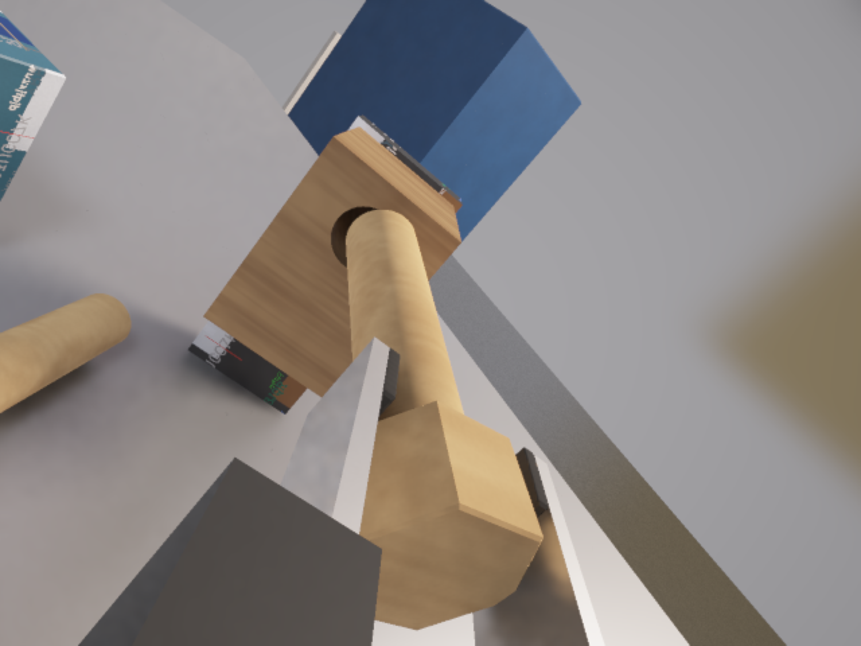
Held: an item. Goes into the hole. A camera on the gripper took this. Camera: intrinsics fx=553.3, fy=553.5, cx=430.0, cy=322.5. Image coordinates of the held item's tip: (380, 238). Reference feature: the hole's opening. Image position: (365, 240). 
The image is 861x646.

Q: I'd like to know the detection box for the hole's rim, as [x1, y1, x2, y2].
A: [330, 206, 399, 273]
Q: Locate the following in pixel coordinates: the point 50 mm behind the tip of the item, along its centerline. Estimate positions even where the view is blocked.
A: (400, 361)
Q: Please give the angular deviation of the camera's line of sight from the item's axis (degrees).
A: 28°
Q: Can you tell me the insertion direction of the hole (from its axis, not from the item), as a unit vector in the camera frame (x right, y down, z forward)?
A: [0.00, -0.38, 0.93]
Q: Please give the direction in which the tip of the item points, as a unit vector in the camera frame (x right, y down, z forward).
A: [-0.15, -0.59, 0.79]
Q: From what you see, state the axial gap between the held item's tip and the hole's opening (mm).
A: 6.2 mm
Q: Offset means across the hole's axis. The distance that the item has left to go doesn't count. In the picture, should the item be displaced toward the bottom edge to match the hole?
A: Yes
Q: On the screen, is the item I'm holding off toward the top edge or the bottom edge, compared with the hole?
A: top
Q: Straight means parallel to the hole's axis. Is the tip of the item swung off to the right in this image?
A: No.
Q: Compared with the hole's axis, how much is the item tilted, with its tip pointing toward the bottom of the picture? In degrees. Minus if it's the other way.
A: -15
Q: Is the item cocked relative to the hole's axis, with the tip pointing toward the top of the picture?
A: yes
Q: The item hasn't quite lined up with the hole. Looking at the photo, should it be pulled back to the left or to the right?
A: It should be pulled back to the left.
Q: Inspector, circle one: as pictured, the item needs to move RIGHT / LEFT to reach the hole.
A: Left
